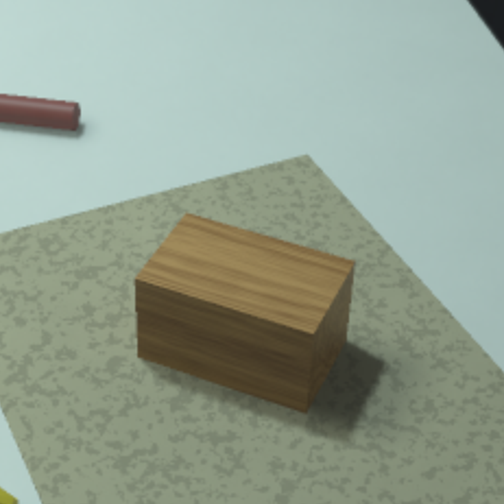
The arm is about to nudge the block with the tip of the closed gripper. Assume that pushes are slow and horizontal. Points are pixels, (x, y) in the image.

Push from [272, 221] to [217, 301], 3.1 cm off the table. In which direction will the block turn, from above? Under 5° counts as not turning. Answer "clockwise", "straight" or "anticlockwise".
anticlockwise

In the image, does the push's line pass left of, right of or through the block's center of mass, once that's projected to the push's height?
Left of it

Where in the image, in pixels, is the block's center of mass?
[244, 310]

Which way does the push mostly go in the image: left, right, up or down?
down
